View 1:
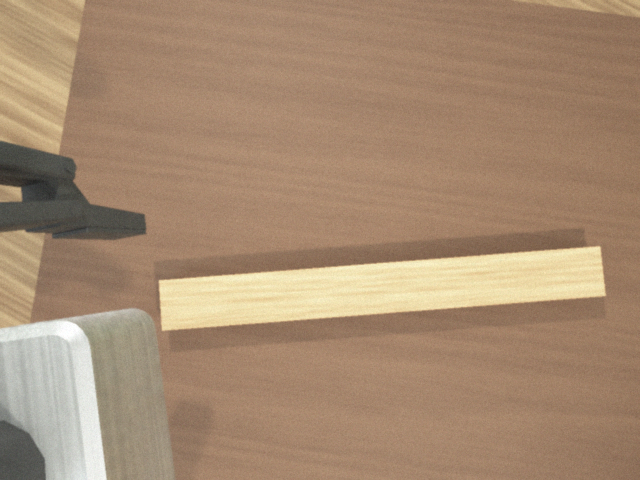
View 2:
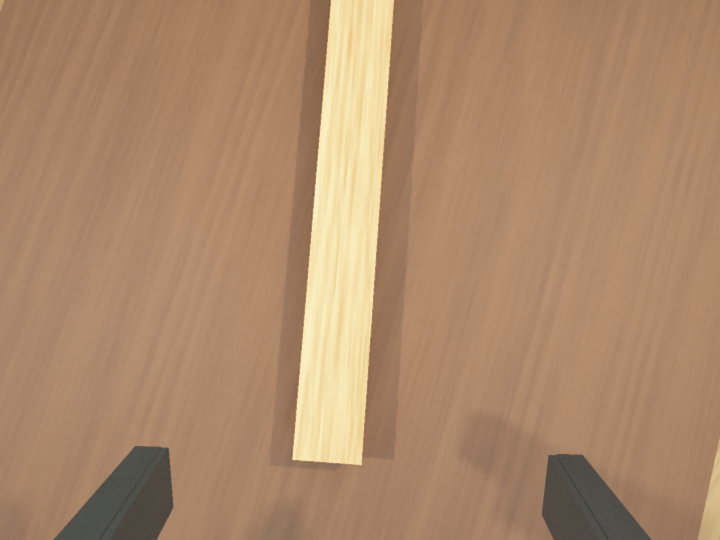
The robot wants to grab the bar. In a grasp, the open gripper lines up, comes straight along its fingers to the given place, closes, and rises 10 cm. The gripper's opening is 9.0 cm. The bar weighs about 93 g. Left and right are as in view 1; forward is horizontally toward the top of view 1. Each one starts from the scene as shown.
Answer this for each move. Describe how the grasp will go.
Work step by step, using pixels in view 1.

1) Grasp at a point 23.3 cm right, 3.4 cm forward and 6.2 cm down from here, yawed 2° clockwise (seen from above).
Open fingertips: (611, 180) and (634, 350)
Their height above the table: 5.9 cm
Way in: clear.
Between the pads: nothing. They close 3.9 cm short of it.
Answer: The fingers miss it, and close on air.

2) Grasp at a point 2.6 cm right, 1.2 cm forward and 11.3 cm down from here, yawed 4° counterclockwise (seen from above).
Open fingertips: (229, 231) and (258, 374)
Their height above the table: 0.8 cm
Way in: clear.
The fingers overlap it by 1.5 cm from their tips.
Width at the pads: 3.2 cm
Once gripped, the pads press on it about 5° from head-on.
Weight: about 93 g
Center of mass: (380, 287)
The pads can hold that.
Answer: It's held firmly, and lifts cleanly.

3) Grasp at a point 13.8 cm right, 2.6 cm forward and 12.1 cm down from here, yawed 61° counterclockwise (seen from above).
Open fingertips: (357, 253) and (489, 304)
Their height above the table: 0.0 cm
Way in: a finger hits the bar at (337, 272).
Answer: A finger hits the bar on the way in.
